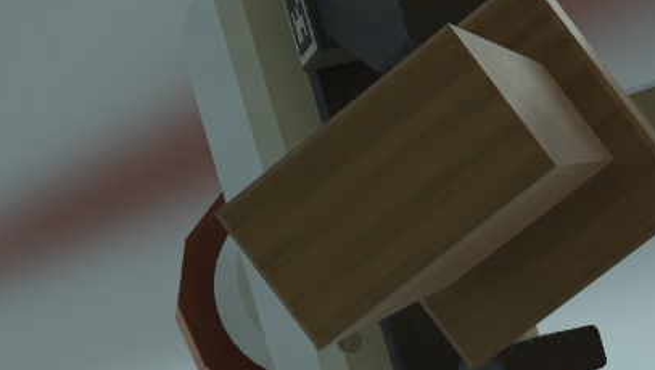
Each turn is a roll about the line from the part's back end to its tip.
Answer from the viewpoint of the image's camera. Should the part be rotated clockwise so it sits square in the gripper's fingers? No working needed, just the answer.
Yes
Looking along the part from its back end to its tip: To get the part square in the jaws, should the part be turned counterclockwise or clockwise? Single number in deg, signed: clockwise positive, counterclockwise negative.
-21
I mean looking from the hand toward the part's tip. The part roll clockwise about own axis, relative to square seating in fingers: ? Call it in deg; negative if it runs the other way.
21
